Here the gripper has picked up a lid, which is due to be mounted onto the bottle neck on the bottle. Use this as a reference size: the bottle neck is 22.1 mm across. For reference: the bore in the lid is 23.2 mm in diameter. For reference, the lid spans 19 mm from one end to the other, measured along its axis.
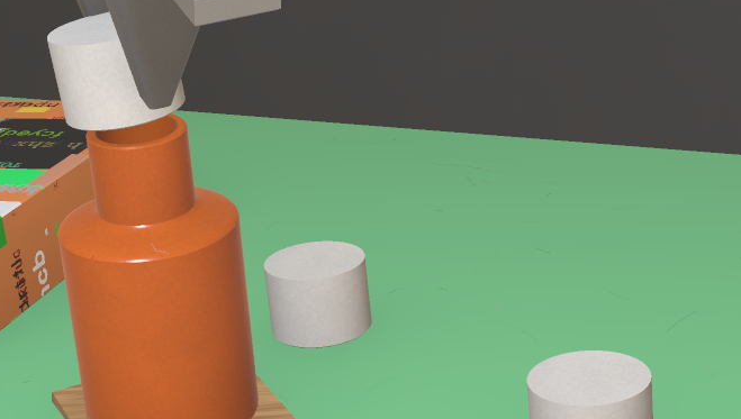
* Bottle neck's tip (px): (136, 128)
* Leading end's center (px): (126, 110)
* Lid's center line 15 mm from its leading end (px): (111, 44)
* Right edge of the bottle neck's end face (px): (184, 122)
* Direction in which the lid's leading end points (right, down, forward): [0.15, 0.91, 0.38]
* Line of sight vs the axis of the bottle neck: 69°
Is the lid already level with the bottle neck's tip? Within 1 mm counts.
No
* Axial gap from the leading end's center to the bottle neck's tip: 4.9 mm
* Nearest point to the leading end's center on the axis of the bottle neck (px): (133, 107)
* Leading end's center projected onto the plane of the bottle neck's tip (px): (128, 131)
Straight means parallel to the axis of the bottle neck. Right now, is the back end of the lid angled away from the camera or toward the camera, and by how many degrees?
Away from the camera, 3 degrees
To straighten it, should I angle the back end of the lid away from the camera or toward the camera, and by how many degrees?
Toward the camera, 3 degrees
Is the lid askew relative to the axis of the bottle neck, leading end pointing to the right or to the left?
Right
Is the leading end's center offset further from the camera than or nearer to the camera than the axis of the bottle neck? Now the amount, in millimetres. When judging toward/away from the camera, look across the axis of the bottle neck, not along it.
Nearer, 1.0 mm
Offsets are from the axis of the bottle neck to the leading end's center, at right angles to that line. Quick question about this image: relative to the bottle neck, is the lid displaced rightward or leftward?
It's displaced leftward.
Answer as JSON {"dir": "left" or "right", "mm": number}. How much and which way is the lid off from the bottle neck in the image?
{"dir": "left", "mm": 1.7}
